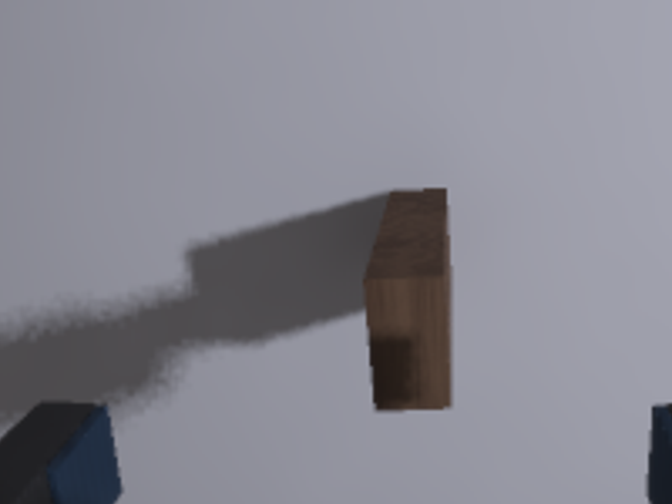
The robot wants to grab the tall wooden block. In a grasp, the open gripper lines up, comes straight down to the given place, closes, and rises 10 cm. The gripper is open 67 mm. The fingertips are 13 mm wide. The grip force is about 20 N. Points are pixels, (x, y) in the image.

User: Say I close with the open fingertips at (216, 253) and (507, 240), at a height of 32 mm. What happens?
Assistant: It's held firmly, and lifts cleanly.
